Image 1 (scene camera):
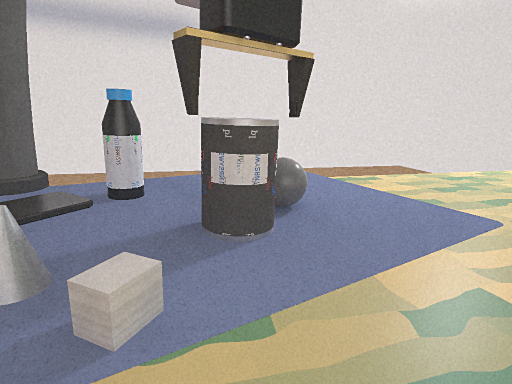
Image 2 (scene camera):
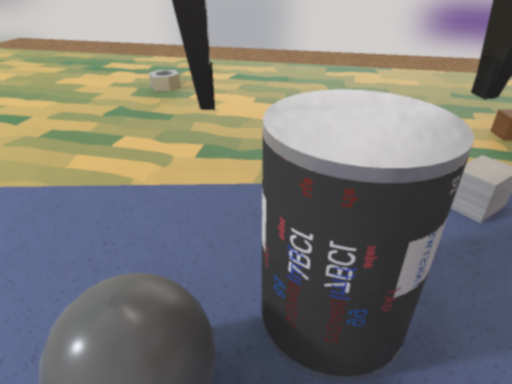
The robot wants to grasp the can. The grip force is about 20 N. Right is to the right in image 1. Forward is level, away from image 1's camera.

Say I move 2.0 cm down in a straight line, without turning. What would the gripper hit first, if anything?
Nothing
